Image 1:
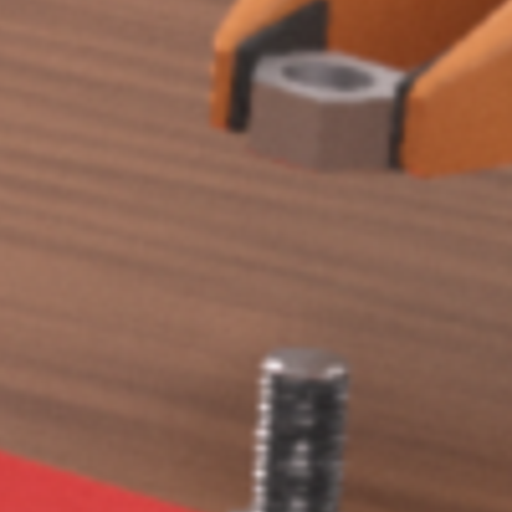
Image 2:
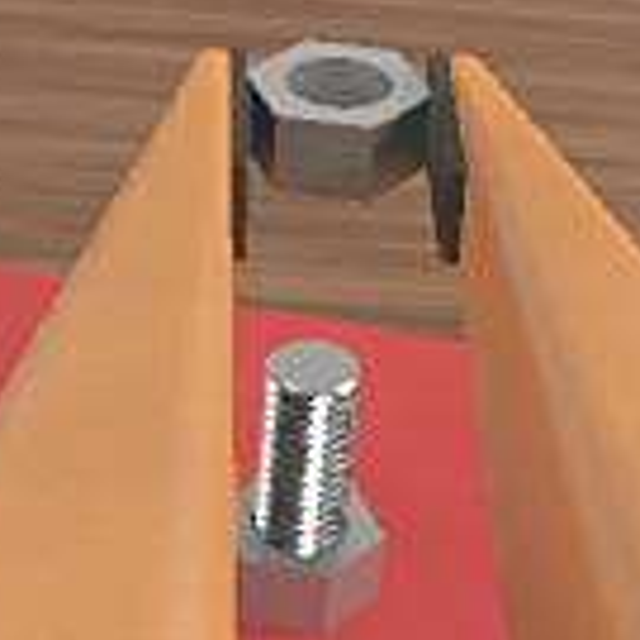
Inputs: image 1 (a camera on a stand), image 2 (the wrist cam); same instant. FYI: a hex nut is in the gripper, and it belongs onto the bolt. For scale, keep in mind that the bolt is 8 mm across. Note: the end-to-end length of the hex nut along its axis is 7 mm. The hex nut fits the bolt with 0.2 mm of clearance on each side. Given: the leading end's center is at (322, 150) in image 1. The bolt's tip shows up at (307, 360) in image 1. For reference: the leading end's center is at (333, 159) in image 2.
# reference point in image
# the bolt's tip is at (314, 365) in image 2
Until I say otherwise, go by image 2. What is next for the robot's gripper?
It's lined up and straight, so push it straight on.
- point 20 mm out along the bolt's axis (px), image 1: (323, 144)
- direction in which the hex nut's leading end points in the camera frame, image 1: [-0.12, 0.90, 0.42]
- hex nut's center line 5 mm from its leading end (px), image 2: (337, 103)
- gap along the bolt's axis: 19.5 mm
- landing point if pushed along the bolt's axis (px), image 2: (314, 364)
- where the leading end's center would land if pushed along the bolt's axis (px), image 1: (307, 360)
